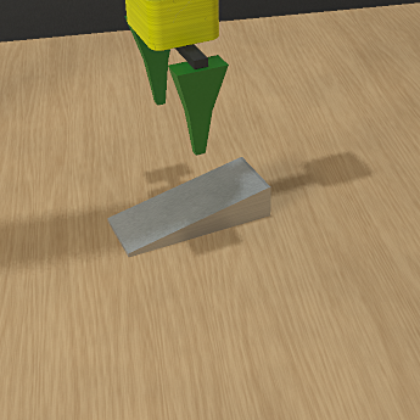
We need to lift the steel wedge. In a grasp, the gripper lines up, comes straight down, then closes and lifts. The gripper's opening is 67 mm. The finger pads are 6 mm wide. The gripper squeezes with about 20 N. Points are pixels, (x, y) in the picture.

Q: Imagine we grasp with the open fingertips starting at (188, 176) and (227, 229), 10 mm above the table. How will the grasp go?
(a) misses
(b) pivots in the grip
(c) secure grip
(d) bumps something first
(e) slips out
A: c
